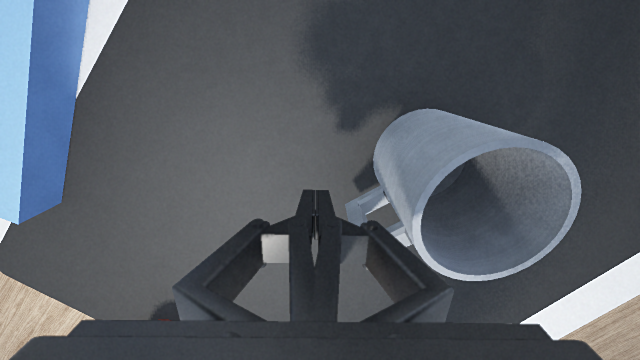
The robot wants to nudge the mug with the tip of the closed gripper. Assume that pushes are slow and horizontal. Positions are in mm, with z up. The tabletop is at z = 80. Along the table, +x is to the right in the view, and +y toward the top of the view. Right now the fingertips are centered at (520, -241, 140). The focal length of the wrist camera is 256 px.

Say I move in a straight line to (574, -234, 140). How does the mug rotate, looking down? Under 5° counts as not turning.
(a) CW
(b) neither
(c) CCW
a

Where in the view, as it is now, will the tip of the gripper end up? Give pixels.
(421, 187)

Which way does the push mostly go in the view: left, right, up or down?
right
